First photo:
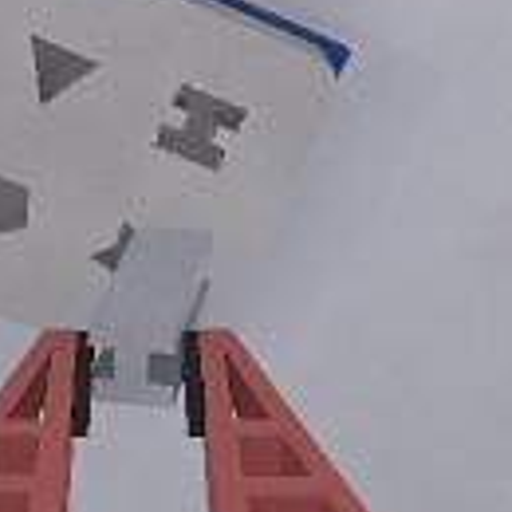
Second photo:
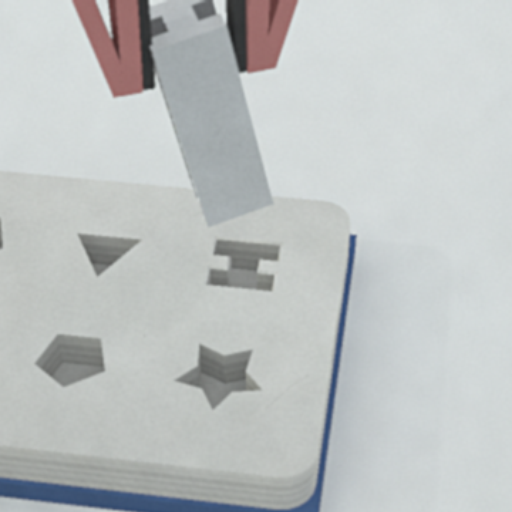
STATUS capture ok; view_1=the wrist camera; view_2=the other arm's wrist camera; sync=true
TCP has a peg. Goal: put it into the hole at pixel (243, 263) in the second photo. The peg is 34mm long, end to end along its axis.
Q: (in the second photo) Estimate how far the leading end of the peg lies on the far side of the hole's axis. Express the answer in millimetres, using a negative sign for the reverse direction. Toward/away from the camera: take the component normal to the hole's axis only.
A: -12.0
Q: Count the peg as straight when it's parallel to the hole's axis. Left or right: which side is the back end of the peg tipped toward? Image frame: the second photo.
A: Left
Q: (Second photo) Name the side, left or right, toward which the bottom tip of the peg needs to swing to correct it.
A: left
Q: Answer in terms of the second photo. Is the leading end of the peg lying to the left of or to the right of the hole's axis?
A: left
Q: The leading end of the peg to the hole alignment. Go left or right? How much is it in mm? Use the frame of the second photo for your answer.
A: right, 1.8 mm
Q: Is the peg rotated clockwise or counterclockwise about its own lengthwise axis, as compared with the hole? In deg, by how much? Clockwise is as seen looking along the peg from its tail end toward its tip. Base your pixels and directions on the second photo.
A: counterclockwise, 24 deg
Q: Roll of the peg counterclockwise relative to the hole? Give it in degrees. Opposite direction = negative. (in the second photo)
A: 24
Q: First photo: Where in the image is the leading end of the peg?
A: [174, 262]
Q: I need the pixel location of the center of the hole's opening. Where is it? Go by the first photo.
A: [200, 129]
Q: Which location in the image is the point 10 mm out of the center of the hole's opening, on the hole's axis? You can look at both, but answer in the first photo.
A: [203, 151]
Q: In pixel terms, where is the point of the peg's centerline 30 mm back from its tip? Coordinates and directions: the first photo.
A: [136, 352]
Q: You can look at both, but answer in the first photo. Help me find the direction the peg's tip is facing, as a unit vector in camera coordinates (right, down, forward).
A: [0.21, -0.34, 0.92]
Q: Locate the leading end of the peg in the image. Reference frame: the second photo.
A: [232, 195]
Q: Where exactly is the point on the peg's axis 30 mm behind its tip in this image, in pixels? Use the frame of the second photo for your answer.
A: [186, 40]
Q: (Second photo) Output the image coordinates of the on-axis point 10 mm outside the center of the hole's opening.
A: [243, 222]
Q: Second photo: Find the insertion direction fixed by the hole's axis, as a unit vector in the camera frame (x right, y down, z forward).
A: [0.01, 0.63, 0.77]
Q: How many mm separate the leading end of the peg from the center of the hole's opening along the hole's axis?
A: 27.1 mm
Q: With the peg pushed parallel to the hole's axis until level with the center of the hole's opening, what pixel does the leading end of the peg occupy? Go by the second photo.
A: [234, 311]
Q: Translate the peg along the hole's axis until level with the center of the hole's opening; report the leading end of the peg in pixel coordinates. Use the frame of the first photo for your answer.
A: [170, 189]
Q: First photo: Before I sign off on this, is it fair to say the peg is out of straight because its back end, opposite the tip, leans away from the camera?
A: No
